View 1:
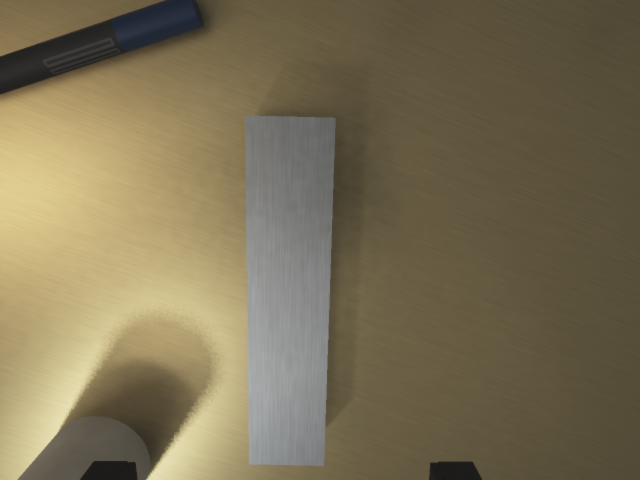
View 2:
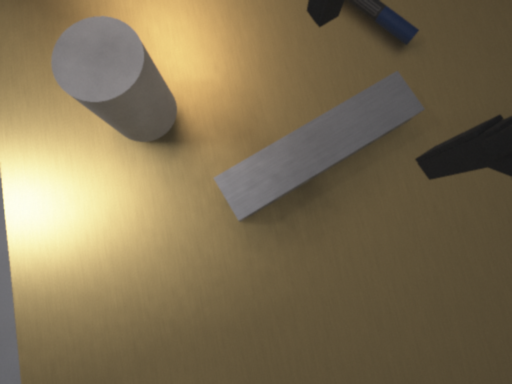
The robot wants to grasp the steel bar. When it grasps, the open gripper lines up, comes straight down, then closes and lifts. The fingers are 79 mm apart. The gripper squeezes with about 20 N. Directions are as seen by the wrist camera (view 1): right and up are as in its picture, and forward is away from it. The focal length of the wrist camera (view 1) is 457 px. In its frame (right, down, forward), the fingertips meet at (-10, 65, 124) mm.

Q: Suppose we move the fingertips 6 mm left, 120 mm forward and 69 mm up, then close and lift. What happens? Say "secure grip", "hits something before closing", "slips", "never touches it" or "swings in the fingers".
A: swings in the fingers
